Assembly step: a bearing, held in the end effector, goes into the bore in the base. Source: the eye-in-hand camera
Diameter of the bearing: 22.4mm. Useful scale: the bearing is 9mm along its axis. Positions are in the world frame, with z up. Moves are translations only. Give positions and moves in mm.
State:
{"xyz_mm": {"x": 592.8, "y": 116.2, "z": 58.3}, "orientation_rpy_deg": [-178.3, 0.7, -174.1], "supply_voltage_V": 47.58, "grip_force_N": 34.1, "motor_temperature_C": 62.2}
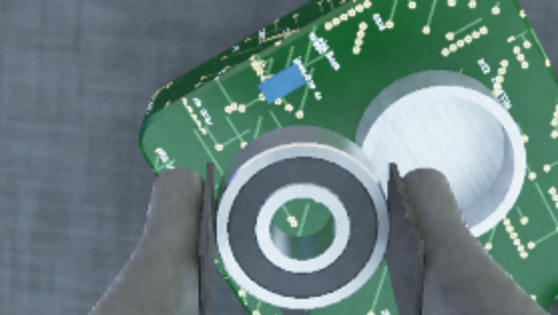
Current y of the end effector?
116.2
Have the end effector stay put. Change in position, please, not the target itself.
{"x": 0.0, "y": 0.0, "z": 0.0}
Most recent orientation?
[-178.3, 0.7, -174.1]
